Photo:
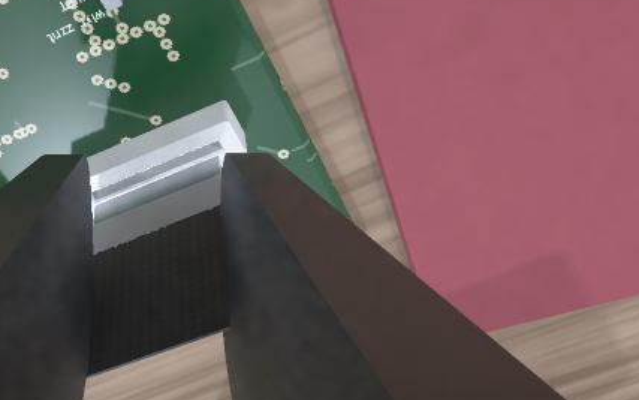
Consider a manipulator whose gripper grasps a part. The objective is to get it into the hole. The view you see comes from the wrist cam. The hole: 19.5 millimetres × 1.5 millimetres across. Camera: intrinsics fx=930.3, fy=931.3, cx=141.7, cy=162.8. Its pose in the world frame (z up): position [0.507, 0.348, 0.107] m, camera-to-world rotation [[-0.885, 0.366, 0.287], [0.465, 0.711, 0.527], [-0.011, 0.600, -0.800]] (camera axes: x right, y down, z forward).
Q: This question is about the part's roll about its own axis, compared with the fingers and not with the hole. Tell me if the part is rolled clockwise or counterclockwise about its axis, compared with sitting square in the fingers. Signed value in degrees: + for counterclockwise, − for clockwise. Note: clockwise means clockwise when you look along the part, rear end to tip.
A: 27
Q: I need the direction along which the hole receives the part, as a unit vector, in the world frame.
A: [0.00, 0.00, -1.00]
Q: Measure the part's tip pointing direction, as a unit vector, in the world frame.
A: [0.00, 0.00, -1.00]
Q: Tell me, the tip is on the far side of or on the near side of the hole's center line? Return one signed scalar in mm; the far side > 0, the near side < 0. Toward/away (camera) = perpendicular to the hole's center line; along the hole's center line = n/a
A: 0
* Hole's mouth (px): (155, 172)
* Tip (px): (156, 182)
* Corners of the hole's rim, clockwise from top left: (90, 194), (218, 141), (223, 149), (95, 201)
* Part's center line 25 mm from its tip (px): (156, 319)
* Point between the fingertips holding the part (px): (156, 234)
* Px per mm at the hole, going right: 7.4
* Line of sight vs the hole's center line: 37°
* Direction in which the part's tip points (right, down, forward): [0.01, -0.60, 0.80]
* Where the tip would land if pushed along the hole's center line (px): (156, 173)
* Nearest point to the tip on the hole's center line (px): (155, 181)
